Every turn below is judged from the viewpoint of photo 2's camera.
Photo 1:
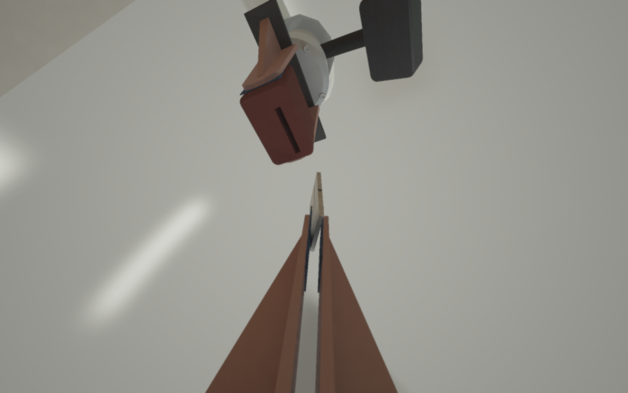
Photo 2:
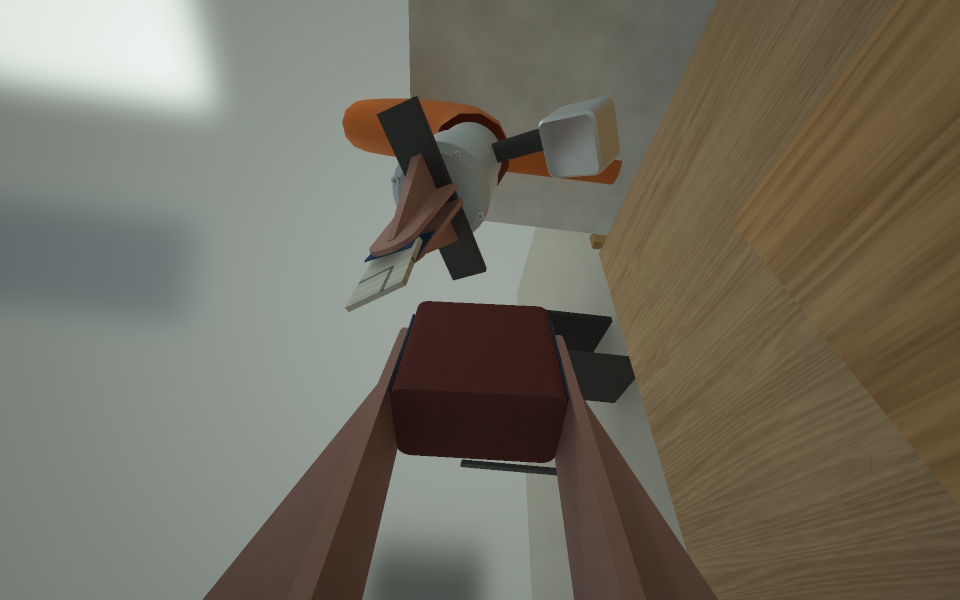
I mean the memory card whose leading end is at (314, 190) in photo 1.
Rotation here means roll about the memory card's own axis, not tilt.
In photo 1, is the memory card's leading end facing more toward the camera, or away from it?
Away
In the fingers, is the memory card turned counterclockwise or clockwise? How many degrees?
Counterclockwise, 7°
